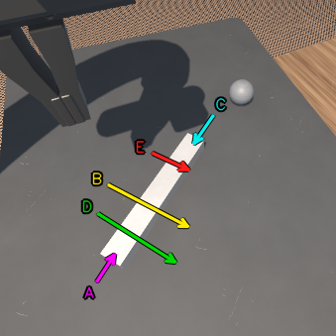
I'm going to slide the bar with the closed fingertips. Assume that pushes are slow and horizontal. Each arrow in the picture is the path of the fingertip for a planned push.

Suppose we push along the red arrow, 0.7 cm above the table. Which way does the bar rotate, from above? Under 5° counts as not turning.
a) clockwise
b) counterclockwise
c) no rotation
a
